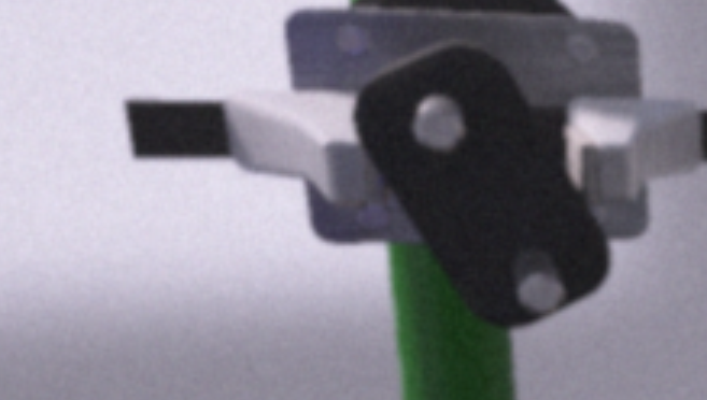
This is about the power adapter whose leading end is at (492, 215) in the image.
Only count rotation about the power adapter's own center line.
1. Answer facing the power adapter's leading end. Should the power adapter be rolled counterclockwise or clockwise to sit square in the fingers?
Clockwise
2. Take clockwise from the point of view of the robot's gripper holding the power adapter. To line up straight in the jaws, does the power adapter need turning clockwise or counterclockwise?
Counterclockwise
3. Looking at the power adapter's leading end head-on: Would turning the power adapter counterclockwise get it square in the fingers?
No
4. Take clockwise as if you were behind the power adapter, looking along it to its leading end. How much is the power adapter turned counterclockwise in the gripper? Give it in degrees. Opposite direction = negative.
-25.8
